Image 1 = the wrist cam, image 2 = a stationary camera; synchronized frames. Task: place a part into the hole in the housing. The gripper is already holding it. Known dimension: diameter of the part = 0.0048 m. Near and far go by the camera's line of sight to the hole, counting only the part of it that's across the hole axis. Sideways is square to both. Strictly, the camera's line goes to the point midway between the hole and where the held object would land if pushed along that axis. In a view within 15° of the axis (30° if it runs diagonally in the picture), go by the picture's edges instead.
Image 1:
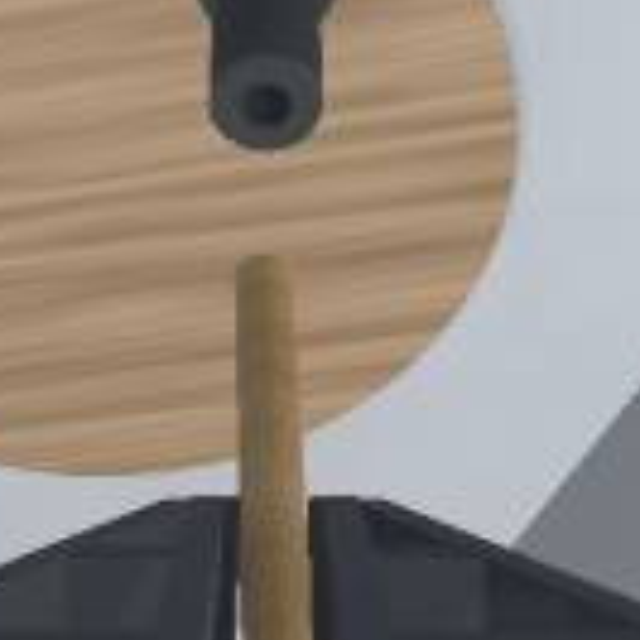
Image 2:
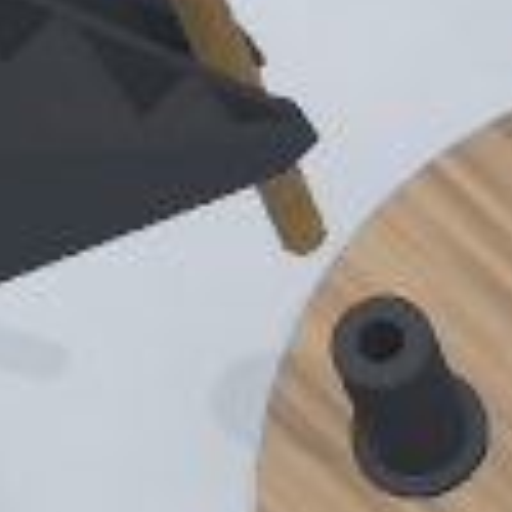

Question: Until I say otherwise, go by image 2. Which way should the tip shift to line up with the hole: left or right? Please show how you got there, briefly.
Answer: Tip at [304, 237], hole at [381, 340]
Gap along the axis ≈ 30.1 mm
Pushed straight in, it lands at [356, 357]
Its miss has a component of 29.4 px left
Scale that way ≈ 9.64 px/mm
Offset = 29.4 / 9.64 = 3.0 mm
So: Right
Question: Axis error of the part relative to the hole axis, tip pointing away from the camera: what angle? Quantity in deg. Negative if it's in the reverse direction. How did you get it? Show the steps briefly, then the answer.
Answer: If it were straight, the part would be seen about 27° from end-on
It's seen about 29° from end-on
Its back end leans 29 - 27 = 2° farther from the camera, so its tip points closer to the camera
So: -2
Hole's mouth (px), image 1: [265, 105]
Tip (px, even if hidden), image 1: [263, 272]
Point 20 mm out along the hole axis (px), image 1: [265, 230]
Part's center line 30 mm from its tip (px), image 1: [273, 533]
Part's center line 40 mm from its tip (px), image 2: [221, 51]
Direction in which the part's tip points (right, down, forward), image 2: [0.05, 0.43, 0.90]
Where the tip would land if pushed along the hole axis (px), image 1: [264, 77]
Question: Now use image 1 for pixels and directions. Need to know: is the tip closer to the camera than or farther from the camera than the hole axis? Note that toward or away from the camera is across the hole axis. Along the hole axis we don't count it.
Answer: Closer
